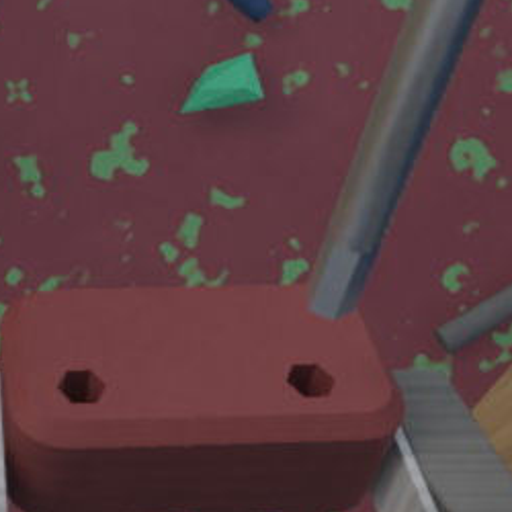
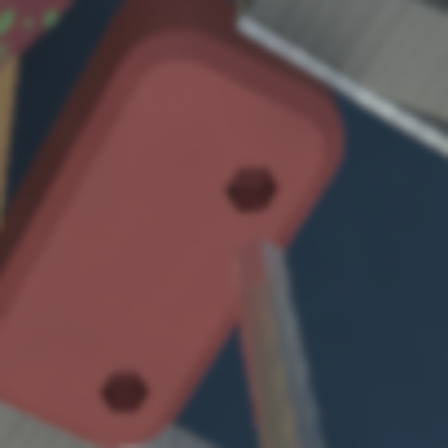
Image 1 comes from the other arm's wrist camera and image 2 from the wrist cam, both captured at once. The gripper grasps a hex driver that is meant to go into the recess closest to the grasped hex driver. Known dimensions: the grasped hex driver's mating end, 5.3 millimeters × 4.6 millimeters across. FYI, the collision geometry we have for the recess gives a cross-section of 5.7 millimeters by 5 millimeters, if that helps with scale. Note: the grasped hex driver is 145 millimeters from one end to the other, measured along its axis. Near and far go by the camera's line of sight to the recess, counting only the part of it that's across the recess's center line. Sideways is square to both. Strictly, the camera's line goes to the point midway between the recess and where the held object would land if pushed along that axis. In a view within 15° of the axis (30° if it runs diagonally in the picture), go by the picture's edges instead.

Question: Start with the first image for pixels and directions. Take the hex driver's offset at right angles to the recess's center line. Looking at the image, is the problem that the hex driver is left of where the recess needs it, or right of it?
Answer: It's left of it.
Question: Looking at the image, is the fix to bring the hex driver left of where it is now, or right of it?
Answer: The fix is to bring it right.
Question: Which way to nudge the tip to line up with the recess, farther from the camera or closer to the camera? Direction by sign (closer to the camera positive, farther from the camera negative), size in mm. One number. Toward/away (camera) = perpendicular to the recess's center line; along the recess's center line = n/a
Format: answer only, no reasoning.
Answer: -1.2
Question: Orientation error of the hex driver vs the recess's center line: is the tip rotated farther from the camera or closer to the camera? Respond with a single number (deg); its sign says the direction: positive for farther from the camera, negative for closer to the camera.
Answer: 1
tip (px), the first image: [327, 304]
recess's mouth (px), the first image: [310, 380]
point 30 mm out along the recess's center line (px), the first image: [389, 175]
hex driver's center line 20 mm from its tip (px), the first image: [386, 155]
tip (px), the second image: [256, 259]
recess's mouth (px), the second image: [251, 189]
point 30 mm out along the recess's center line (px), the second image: [273, 322]
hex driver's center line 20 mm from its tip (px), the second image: [274, 353]
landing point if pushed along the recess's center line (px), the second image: [247, 204]
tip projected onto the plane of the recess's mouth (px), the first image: [298, 383]
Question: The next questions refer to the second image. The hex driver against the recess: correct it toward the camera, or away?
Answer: toward the camera
